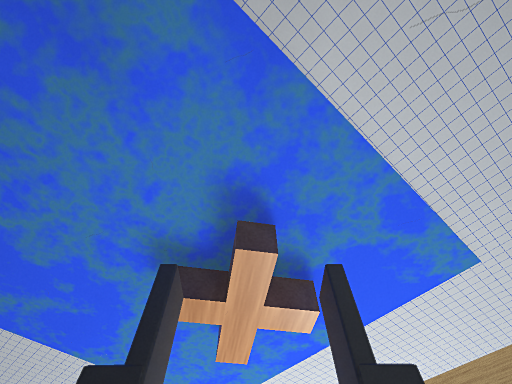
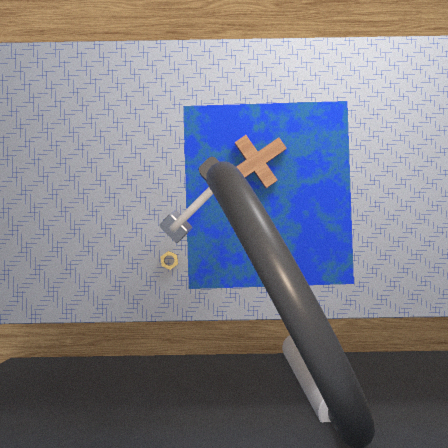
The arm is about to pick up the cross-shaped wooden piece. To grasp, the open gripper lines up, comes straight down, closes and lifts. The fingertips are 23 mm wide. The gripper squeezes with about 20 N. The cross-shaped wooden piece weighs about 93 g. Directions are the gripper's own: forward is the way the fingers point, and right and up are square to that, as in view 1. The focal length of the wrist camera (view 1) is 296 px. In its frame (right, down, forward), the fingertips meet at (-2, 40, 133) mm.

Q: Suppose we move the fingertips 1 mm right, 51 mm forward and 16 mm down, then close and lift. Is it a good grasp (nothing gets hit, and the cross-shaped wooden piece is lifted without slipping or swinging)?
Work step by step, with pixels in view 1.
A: Open fingertips: (203, 235) and (304, 235)
Their height above the table: 20 mm
Way in: clear.
The fingers overlap it by 9 mm from their tips.
Width at the pads: 26 mm
Once gripped, the pads press on it head-on.
Weight: about 93 g
Center of mass: (242, 299), 61 mm horizontally from the middle of where it's gripped
The pads can hold that.
Answer: Yes.
